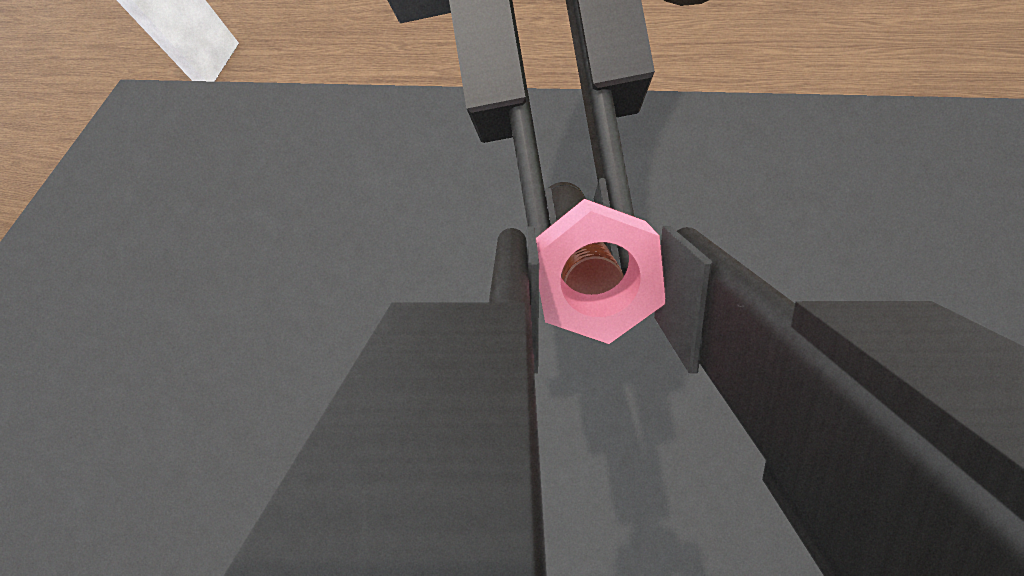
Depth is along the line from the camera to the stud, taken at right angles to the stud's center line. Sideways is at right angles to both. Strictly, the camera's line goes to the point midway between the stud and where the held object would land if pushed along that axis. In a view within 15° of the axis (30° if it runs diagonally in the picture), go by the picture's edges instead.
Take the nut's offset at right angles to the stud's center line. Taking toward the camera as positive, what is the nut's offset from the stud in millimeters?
8.8 mm
